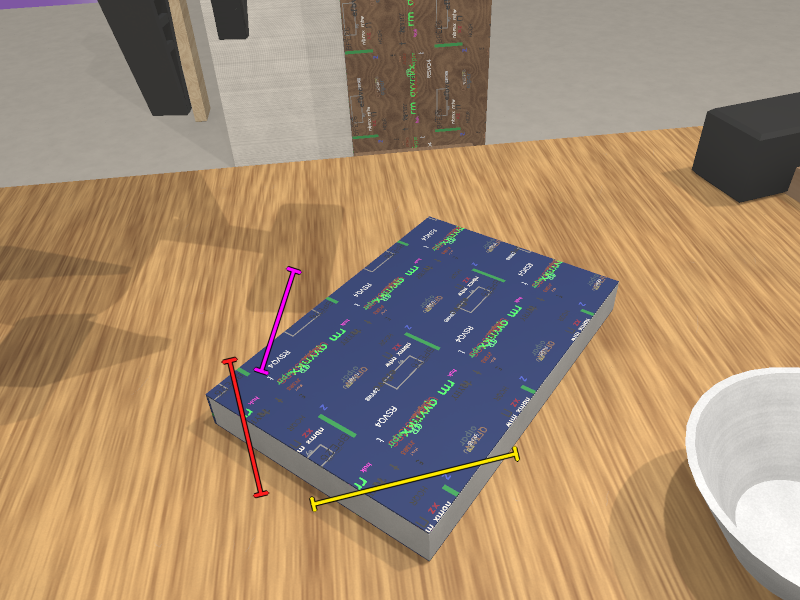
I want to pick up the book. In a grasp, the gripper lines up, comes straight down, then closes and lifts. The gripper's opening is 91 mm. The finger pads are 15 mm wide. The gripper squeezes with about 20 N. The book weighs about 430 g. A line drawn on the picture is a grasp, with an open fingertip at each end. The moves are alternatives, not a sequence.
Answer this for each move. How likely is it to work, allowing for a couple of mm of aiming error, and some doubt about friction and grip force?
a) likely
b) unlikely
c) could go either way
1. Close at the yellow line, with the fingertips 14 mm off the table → b
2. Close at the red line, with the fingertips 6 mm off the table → b
